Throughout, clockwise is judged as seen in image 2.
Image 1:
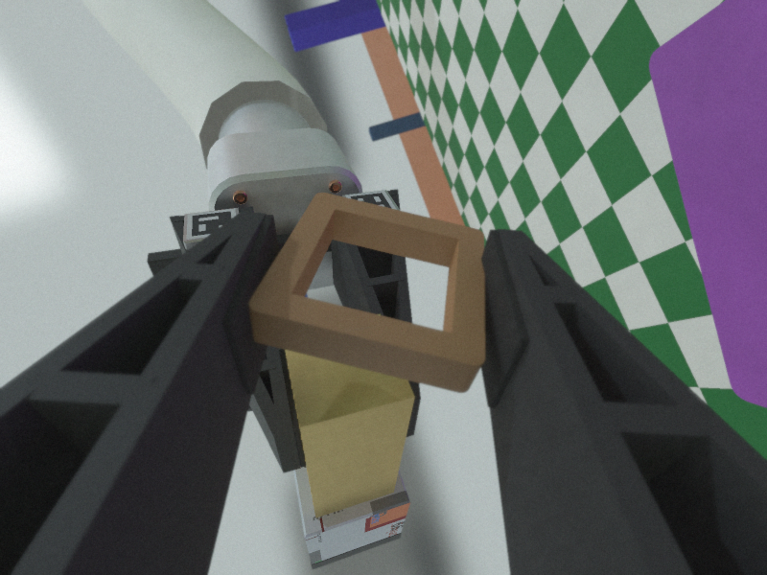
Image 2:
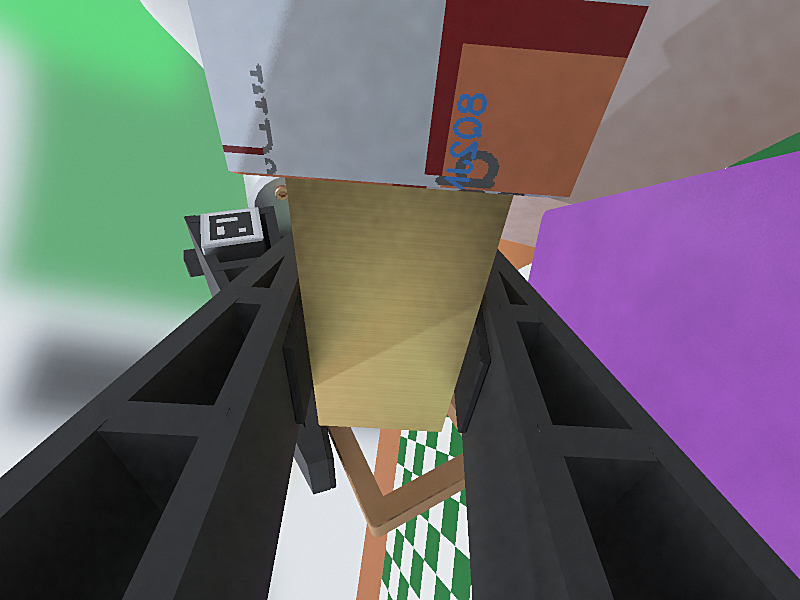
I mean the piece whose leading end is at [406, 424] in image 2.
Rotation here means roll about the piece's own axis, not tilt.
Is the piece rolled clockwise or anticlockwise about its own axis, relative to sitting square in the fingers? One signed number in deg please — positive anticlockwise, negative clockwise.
8.9
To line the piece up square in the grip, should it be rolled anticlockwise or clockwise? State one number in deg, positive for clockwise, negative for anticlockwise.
8.9
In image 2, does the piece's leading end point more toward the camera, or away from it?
Toward
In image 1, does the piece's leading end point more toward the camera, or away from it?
Away
